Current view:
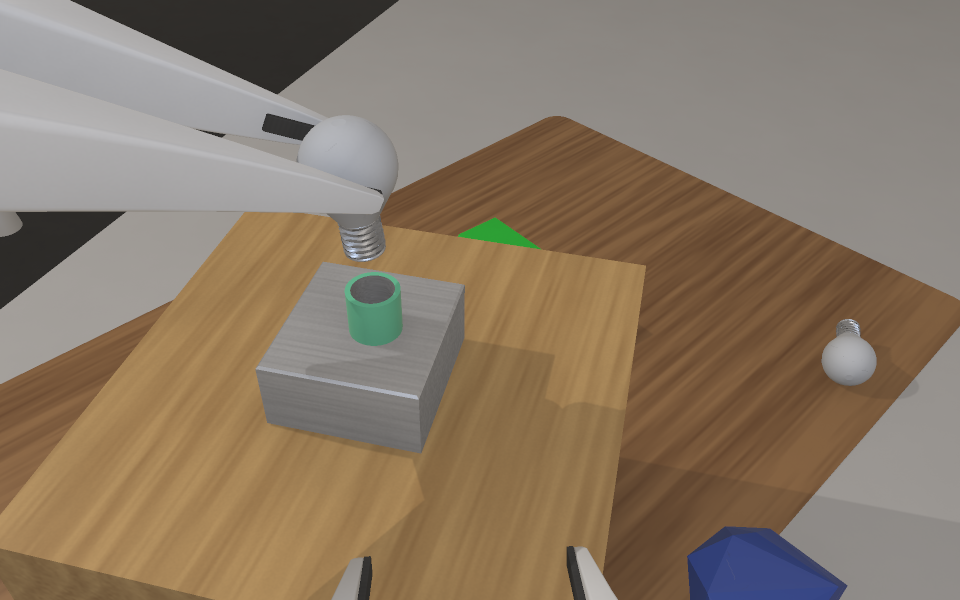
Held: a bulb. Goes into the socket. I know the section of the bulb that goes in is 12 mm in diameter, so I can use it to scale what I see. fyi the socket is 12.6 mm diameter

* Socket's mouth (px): (372, 289)
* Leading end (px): (365, 249)
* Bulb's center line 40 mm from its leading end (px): (338, 122)
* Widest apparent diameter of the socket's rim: 45 px
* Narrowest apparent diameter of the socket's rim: 28 px
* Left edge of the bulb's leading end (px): (344, 252)
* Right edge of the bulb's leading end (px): (385, 246)
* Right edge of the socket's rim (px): (394, 287)
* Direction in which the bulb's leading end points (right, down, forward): [0.07, 0.74, 0.66]
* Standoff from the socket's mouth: 10.8 mm
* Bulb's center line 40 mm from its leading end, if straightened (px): (353, 119)
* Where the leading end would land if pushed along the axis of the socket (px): (368, 279)

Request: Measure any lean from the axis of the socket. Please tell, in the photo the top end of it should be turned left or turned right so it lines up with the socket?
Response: right

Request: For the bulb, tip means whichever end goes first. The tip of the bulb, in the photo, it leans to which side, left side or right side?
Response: right

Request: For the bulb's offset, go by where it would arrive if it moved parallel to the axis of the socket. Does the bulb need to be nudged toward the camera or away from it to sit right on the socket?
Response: Toward it

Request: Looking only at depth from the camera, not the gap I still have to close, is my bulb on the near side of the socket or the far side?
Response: It's on the far side.

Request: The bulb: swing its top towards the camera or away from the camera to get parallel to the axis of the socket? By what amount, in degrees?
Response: Away, 1 degree

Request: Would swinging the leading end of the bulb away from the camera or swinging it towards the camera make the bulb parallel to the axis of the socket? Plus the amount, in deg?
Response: Towards, 1 degree
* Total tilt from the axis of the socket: 5 degrees
